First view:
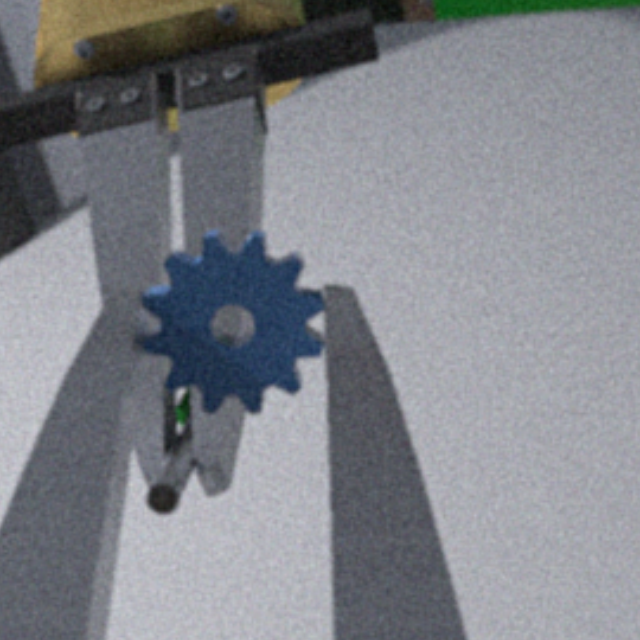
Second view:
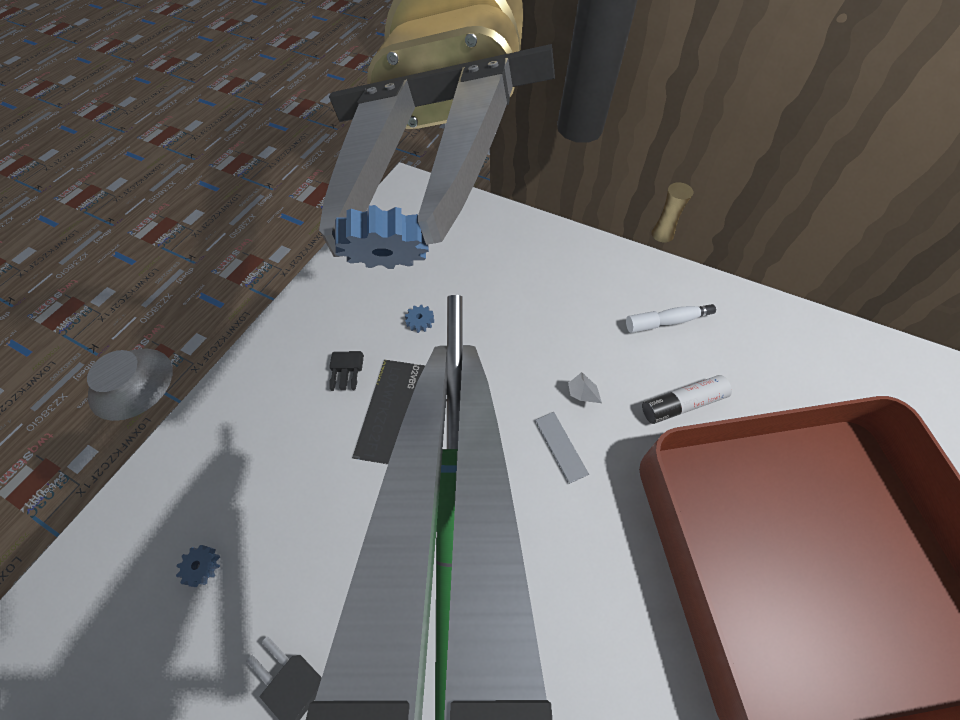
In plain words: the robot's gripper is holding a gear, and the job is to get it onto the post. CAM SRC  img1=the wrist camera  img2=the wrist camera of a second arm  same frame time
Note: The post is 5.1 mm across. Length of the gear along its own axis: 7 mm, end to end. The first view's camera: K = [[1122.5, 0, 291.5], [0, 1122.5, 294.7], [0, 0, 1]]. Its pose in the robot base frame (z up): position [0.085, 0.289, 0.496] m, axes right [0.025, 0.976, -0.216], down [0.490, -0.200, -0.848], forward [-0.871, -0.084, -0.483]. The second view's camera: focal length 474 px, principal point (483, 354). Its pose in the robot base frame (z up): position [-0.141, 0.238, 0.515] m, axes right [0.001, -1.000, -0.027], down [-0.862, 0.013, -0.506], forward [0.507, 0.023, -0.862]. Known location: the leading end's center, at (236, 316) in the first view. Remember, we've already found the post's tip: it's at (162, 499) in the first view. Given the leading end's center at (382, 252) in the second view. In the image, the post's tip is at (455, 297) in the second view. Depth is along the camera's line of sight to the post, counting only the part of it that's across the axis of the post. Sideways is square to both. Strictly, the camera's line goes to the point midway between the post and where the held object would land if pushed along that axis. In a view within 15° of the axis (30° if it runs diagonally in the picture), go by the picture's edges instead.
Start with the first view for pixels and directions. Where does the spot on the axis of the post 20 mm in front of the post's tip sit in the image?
(137, 550)
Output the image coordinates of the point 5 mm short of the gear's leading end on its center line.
(234, 323)
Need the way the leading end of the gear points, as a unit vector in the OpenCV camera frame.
[0.01, -0.16, 0.99]
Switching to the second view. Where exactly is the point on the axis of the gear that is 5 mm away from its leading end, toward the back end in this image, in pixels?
(382, 235)
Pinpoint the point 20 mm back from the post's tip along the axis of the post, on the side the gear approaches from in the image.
(455, 238)
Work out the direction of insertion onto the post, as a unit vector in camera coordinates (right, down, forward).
[0.01, 0.98, -0.17]
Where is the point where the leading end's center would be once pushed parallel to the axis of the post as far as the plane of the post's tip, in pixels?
(381, 270)
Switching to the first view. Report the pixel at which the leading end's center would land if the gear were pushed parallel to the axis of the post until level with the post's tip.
(239, 310)
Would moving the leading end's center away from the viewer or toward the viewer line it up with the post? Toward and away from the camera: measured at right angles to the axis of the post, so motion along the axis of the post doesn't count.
Away
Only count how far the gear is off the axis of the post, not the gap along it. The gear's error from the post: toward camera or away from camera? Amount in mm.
Toward camera, 31 mm.
